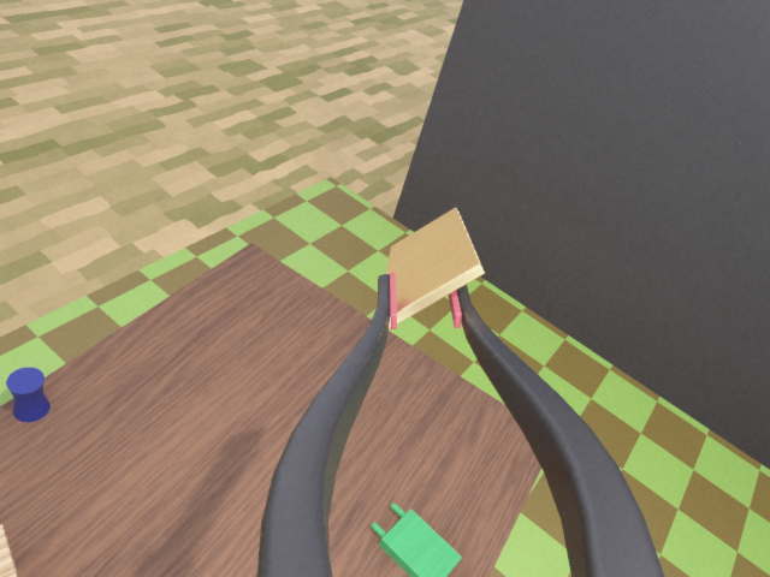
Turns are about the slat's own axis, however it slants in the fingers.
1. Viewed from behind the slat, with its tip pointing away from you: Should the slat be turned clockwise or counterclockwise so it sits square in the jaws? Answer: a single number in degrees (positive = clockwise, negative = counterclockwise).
+31
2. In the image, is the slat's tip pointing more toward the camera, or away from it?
away
